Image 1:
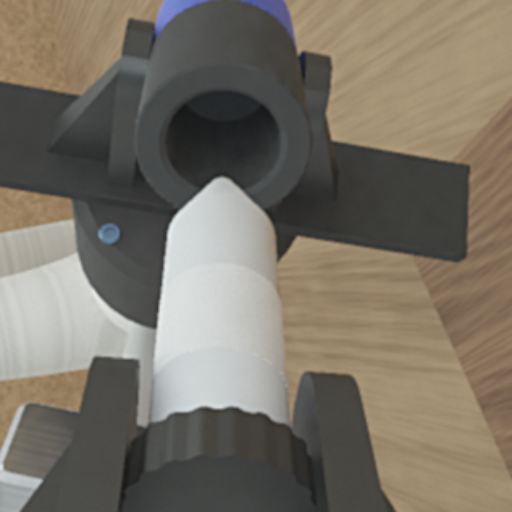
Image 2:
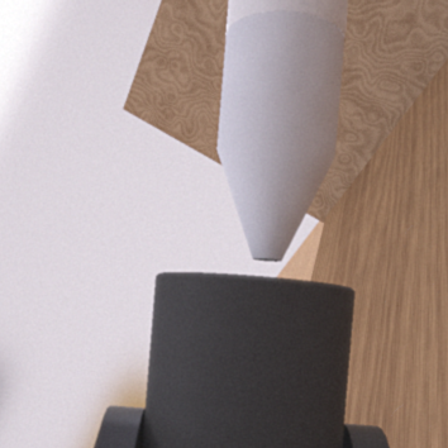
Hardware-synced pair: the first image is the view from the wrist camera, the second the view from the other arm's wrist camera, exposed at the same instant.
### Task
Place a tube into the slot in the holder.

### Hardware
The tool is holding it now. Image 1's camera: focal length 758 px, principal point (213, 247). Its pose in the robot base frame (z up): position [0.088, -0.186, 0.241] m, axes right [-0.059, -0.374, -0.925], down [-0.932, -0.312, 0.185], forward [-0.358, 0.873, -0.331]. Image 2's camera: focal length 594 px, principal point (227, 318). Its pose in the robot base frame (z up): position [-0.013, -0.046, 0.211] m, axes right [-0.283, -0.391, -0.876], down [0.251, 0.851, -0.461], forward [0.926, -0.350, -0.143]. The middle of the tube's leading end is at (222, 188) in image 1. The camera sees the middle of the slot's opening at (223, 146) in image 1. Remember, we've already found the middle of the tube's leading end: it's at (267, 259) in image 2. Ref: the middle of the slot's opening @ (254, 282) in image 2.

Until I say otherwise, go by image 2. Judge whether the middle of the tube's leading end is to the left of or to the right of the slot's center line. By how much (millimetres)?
Right, 1.4 mm

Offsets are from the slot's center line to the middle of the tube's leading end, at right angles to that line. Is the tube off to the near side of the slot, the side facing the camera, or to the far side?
near

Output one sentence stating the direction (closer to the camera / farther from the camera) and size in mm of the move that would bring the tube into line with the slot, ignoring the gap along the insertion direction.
Move it 5.6 mm farther from the camera.

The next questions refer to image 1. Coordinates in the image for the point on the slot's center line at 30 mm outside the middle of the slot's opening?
(221, 270)

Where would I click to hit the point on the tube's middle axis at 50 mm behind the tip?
(218, 453)

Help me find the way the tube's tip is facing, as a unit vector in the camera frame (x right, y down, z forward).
[0.02, -0.61, 0.80]

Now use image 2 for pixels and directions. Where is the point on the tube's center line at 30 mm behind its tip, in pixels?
(286, 27)

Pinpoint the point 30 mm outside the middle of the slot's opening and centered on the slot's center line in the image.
(272, 65)

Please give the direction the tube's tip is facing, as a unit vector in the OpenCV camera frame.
[-0.08, 1.00, 0.01]

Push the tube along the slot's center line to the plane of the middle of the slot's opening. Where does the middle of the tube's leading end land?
(265, 280)

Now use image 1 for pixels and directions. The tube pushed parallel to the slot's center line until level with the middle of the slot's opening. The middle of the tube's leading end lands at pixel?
(222, 178)
